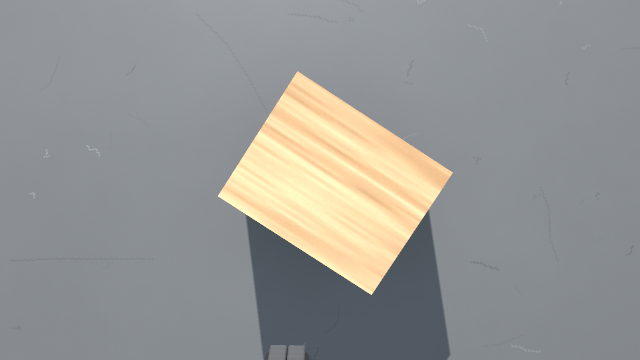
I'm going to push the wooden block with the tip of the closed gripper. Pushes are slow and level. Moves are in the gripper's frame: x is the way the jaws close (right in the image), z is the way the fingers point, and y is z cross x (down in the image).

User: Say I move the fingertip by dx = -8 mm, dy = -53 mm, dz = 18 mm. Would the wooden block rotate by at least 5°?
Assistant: Yes

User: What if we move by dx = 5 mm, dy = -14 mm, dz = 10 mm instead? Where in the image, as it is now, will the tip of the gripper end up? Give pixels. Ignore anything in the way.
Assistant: [304, 303]

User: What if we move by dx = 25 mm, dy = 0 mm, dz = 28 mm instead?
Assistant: [360, 304]
